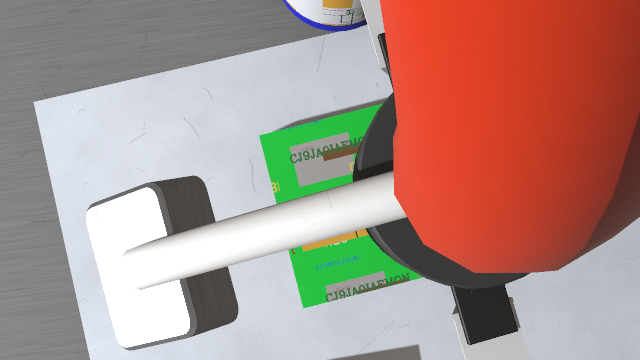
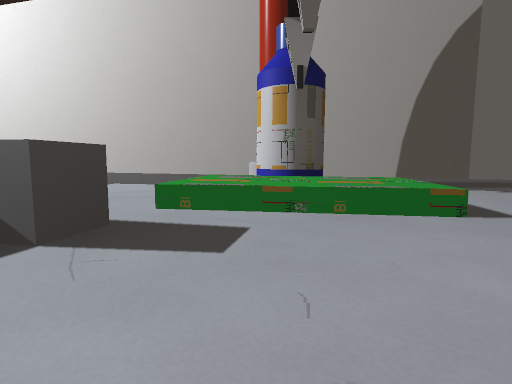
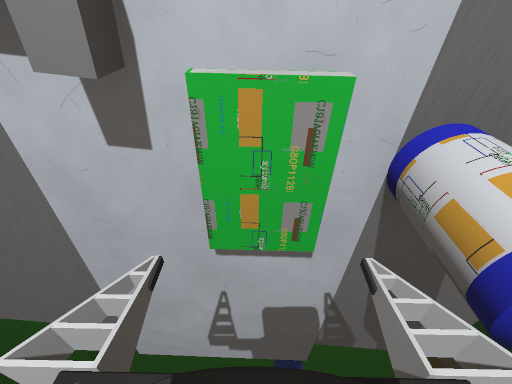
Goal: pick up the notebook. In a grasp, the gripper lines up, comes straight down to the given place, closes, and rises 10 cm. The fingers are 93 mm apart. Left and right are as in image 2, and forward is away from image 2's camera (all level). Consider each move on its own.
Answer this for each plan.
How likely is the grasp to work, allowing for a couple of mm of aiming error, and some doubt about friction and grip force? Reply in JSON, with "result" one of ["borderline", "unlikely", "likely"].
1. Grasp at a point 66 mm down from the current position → {"result": "borderline"}
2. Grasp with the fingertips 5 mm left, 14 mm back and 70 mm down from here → {"result": "unlikely"}
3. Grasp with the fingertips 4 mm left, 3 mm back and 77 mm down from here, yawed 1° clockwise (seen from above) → {"result": "unlikely"}
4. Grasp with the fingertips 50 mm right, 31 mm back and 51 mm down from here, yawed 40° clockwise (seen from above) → {"result": "unlikely"}
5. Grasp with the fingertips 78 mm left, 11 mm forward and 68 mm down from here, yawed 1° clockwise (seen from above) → {"result": "unlikely"}
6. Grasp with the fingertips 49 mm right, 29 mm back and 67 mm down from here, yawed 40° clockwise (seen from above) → {"result": "unlikely"}
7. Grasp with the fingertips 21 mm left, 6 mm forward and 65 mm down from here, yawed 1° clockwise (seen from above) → {"result": "likely"}
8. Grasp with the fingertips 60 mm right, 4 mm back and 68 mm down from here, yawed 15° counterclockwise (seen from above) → {"result": "unlikely"}
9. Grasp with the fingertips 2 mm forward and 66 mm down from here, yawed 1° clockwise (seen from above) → {"result": "likely"}
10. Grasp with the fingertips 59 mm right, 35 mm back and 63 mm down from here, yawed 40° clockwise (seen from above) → {"result": "unlikely"}
